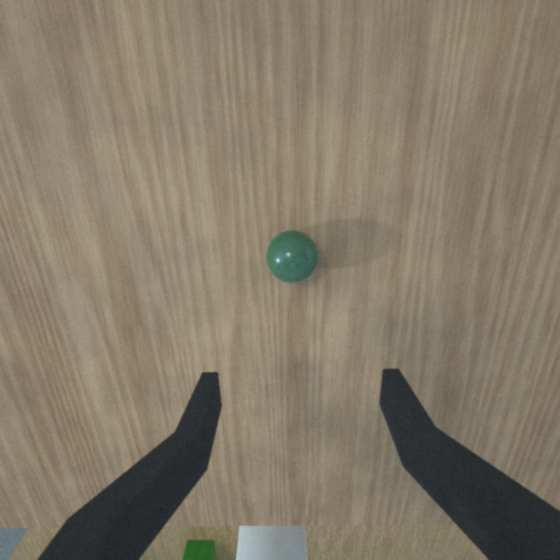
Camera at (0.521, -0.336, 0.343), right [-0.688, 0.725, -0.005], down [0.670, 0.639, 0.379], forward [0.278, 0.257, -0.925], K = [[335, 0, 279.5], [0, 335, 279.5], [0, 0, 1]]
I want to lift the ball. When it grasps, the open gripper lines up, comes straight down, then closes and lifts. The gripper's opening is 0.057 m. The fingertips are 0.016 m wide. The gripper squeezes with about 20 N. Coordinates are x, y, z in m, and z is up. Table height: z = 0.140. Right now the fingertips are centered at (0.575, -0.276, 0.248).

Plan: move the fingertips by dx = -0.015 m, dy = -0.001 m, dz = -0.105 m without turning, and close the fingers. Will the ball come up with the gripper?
Yes

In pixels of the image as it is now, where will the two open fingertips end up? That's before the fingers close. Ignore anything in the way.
(263, 261) and (353, 259)

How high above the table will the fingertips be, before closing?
0.002 m

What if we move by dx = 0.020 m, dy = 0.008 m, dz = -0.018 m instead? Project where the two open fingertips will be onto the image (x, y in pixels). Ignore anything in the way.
(212, 397) and (345, 395)

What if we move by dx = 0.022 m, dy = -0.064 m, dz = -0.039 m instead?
(90, 276) and (221, 273)

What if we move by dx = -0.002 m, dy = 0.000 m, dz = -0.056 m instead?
(241, 312) and (353, 310)
